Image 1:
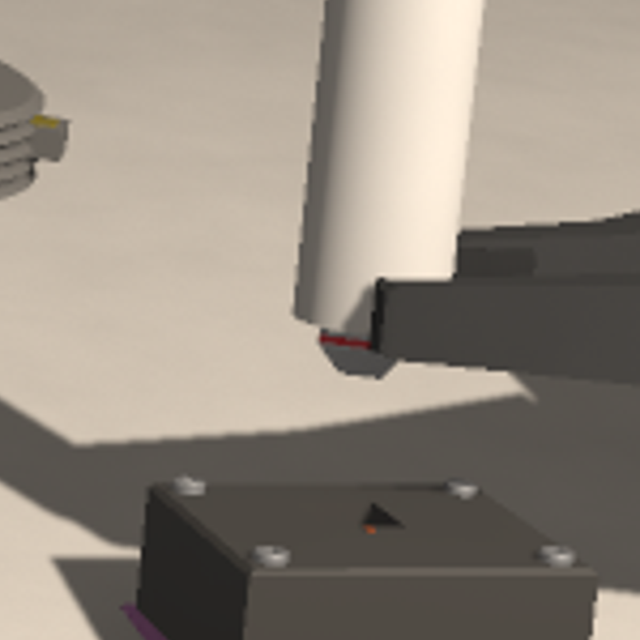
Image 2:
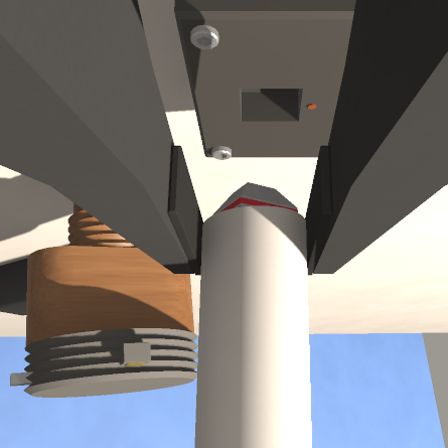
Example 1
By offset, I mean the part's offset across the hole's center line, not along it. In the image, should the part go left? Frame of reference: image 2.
No
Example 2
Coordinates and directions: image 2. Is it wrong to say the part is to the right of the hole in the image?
Yes
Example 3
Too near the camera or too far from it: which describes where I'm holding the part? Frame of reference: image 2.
Too near the camera.
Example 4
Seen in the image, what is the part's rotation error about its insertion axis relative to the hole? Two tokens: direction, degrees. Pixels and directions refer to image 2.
clockwise 31
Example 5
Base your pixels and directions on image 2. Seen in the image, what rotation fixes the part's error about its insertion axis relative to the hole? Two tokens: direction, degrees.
anticlockwise 31
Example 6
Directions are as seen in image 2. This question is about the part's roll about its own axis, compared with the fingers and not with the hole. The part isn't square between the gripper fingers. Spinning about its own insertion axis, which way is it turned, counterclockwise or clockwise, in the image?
clockwise
